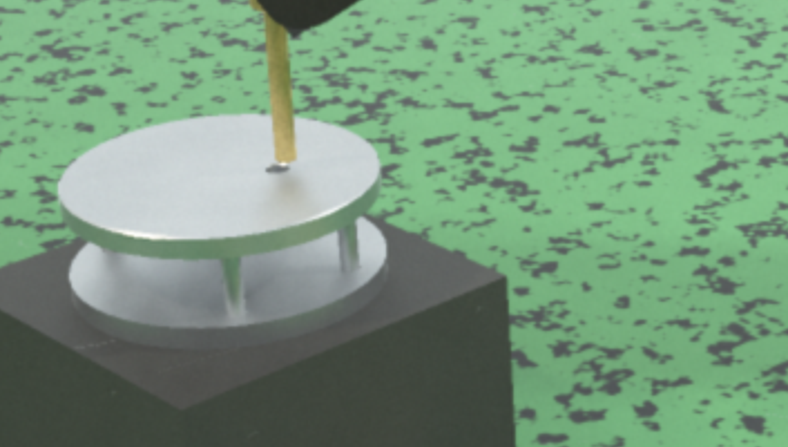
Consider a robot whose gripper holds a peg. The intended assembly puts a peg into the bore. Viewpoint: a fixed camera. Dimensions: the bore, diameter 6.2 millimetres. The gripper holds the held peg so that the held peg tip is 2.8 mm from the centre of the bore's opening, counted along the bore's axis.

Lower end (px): (286, 159)
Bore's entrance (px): (277, 168)
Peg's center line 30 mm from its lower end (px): (277, 51)
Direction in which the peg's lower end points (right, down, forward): [-0.03, 0.89, 0.45]
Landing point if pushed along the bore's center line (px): (287, 169)
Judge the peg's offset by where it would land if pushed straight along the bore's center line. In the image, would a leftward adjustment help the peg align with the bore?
Yes
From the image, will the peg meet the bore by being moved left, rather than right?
Yes
